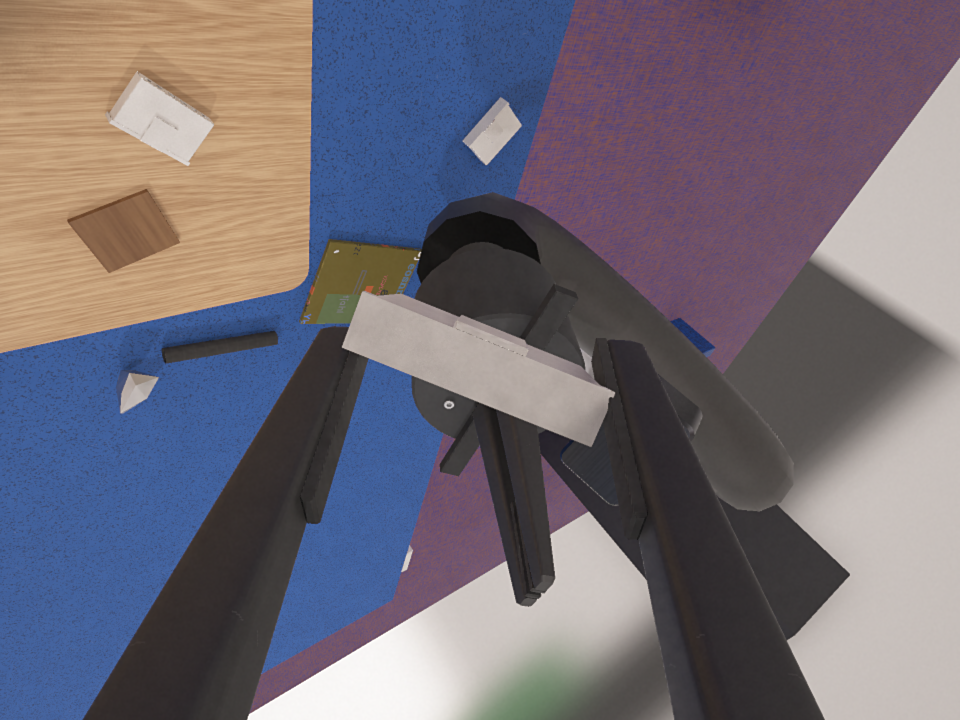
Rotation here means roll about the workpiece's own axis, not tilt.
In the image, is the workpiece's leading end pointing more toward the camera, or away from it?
Away

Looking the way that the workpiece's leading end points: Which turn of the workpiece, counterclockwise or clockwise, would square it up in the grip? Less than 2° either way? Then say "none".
Counterclockwise

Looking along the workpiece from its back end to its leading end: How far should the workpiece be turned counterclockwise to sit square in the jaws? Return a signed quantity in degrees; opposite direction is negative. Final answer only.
19

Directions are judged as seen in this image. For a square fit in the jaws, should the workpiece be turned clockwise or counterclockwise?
Counterclockwise
